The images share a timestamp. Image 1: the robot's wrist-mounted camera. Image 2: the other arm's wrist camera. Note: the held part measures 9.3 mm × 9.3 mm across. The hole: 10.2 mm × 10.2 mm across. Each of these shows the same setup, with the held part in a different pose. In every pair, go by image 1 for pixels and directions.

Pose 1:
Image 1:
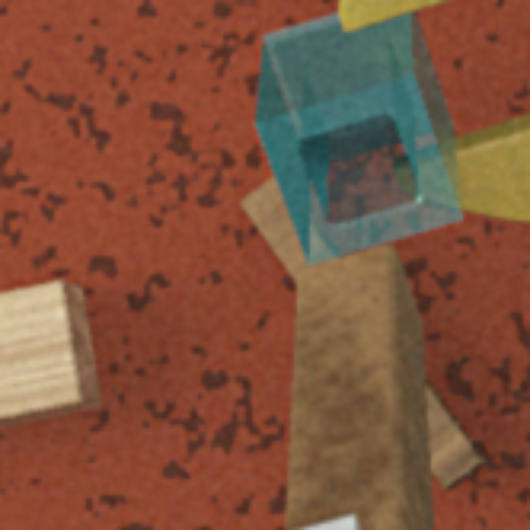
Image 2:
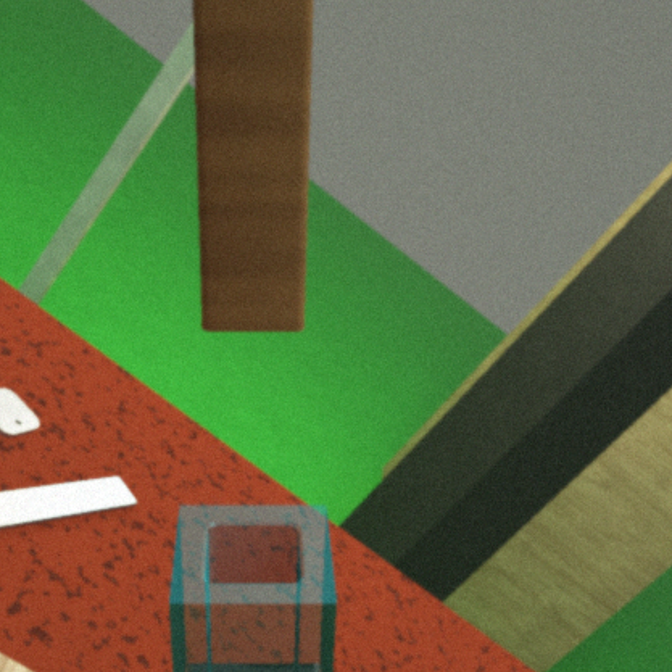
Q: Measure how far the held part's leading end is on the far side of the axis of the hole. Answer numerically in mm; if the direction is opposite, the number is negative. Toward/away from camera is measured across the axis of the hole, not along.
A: 0.0
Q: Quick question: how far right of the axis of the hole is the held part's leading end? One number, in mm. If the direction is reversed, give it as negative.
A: 0.0
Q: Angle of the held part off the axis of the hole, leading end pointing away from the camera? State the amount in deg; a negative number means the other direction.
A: 0
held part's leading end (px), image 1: [360, 299]

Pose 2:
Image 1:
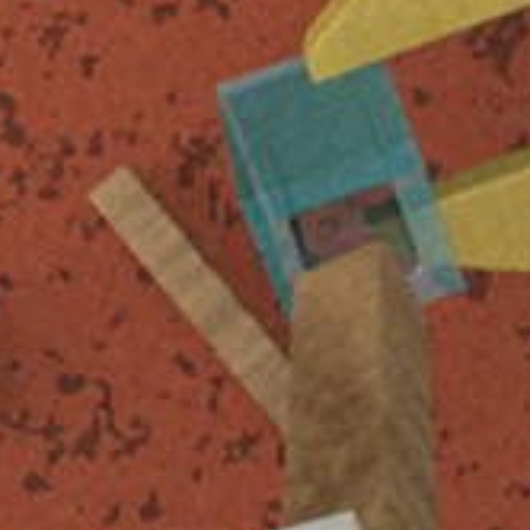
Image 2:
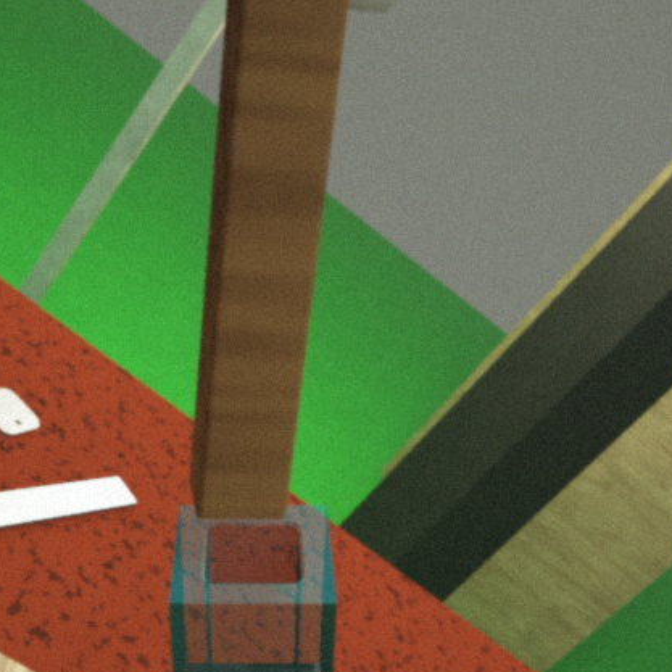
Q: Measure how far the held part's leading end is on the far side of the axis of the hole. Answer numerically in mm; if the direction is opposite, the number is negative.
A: 1.9
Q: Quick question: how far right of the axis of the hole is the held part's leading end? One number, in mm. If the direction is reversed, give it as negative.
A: -1.0
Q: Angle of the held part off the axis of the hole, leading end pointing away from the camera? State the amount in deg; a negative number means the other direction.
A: 5
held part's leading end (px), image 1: [360, 299]

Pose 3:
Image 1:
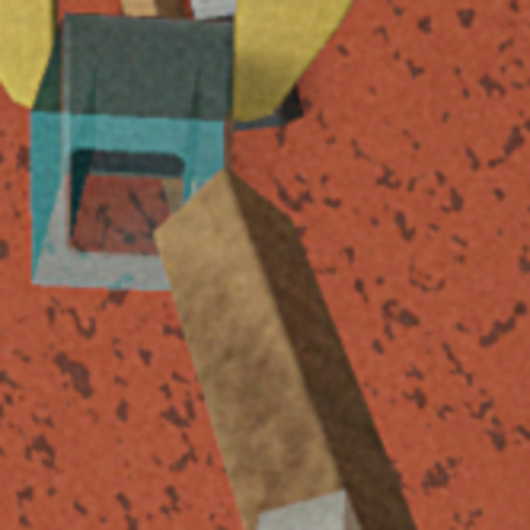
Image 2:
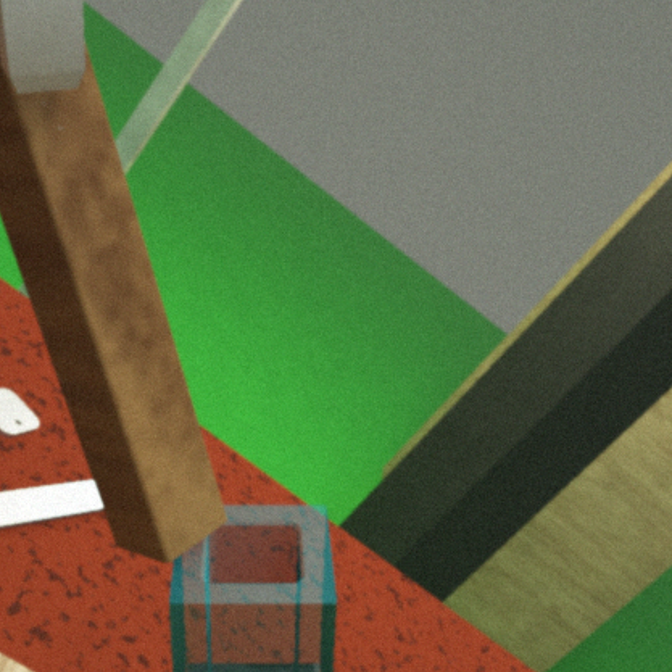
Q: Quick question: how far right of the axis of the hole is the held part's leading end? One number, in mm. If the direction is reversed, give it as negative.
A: 8.9
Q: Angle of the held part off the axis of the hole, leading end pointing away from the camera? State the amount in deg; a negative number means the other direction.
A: -5
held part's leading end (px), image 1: [224, 228]

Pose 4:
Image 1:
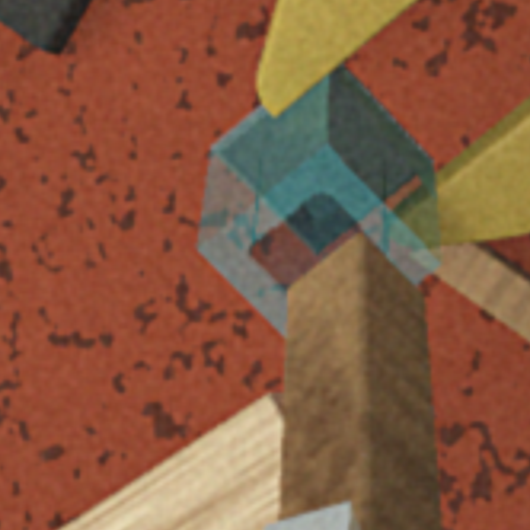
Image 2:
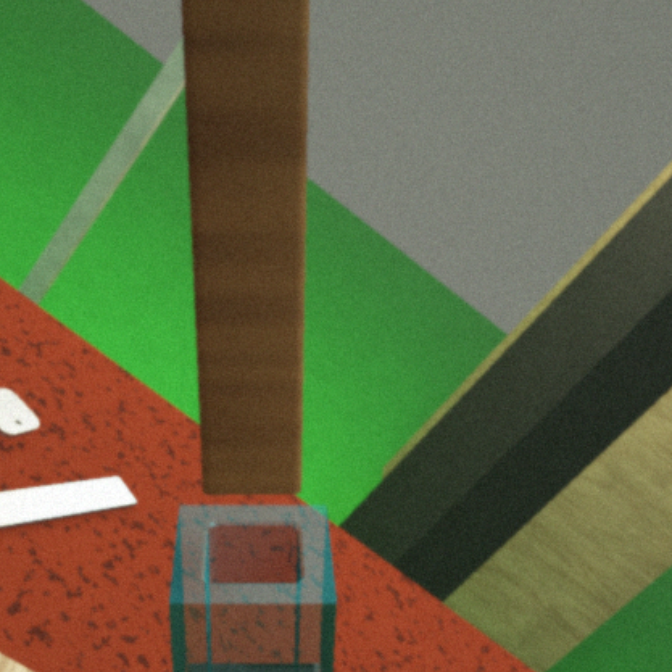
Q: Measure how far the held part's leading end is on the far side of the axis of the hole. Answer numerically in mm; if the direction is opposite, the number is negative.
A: -3.1
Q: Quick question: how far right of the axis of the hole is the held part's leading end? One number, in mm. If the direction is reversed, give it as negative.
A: 3.5
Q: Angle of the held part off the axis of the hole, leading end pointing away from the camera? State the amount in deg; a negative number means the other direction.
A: 0
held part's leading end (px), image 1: [356, 295]

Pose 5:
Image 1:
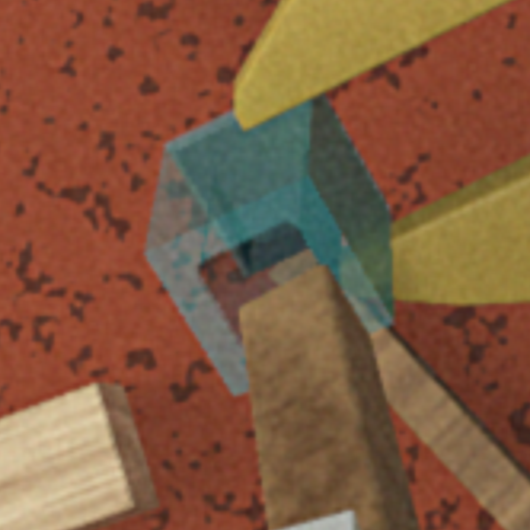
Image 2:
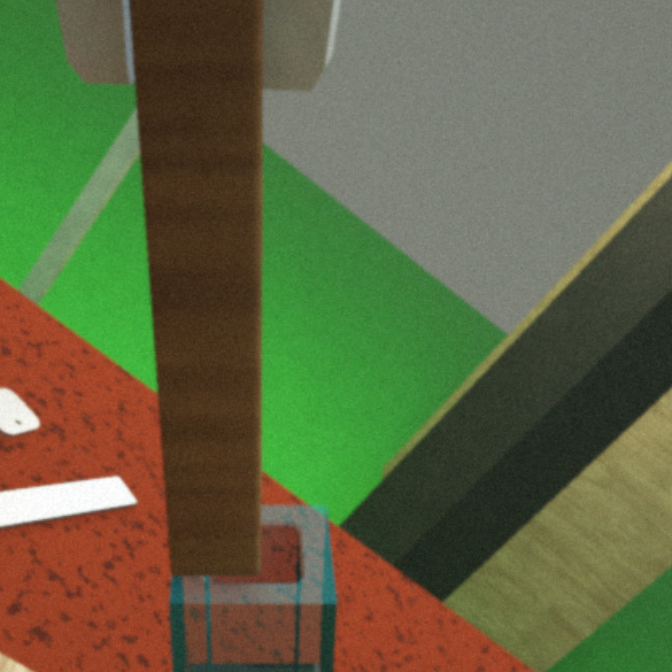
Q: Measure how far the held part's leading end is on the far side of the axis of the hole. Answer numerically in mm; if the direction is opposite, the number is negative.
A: 2.4
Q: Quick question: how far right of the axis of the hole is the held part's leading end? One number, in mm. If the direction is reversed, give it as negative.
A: 3.4
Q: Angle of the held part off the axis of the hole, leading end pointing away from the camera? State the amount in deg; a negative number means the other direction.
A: 3
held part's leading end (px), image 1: [305, 325]

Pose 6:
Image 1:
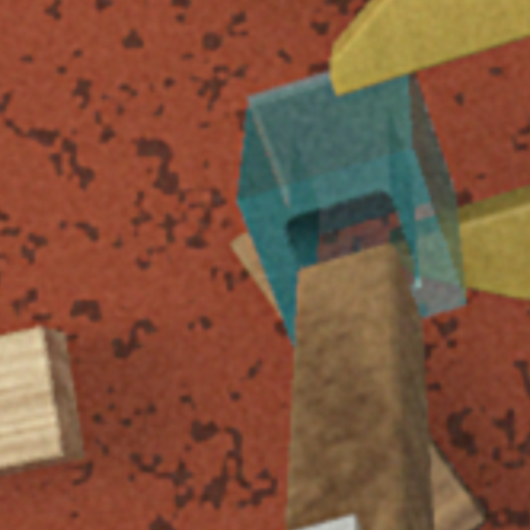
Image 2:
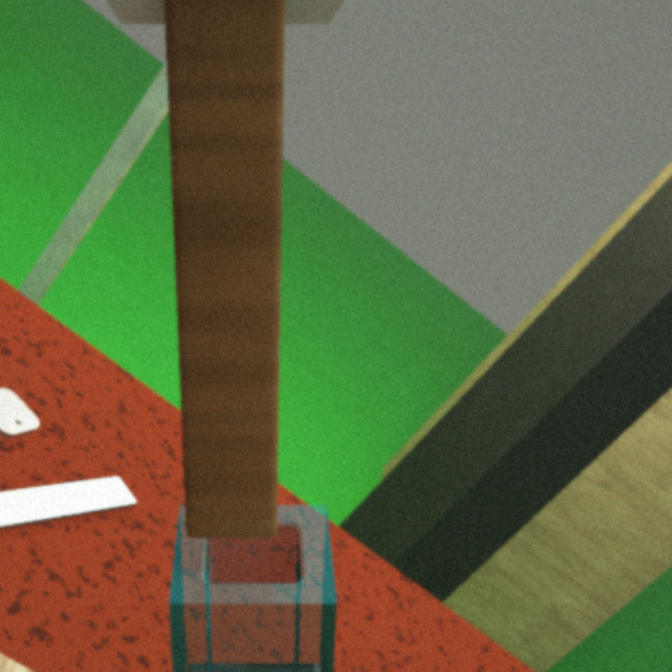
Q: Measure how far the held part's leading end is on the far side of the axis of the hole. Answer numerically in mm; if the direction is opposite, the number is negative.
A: 2.1
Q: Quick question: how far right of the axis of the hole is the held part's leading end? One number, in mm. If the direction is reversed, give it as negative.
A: 0.7
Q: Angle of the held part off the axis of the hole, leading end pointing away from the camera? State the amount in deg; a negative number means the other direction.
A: 0
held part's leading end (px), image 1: [360, 299]
